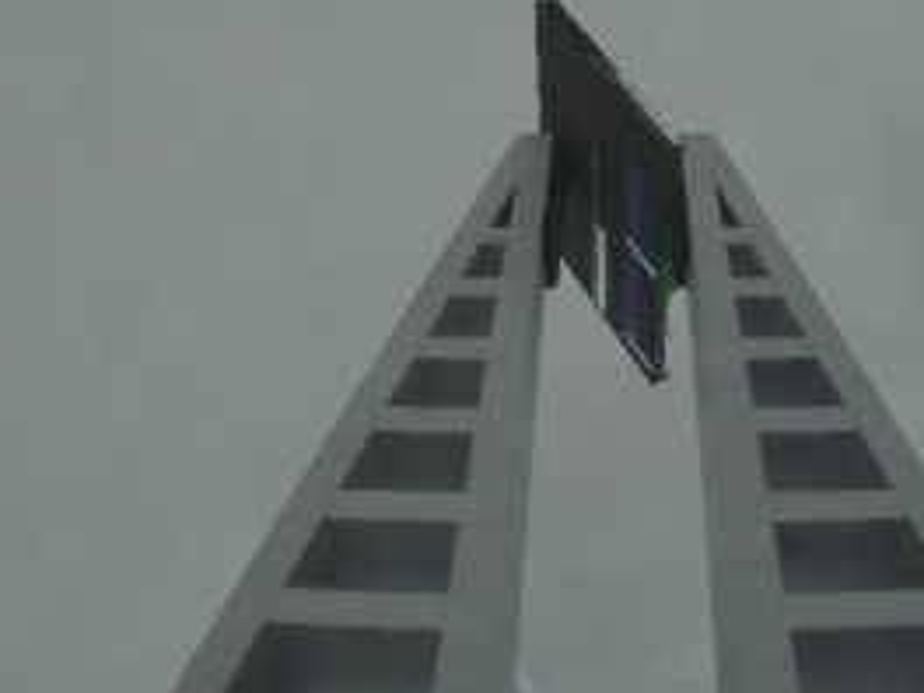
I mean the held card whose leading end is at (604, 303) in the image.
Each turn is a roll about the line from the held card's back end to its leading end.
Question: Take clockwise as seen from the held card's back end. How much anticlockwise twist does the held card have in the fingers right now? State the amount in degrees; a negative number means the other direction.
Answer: 29
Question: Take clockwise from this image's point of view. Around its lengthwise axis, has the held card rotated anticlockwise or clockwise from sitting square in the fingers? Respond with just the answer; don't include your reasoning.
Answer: Anticlockwise
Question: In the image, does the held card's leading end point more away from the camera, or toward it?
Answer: Away
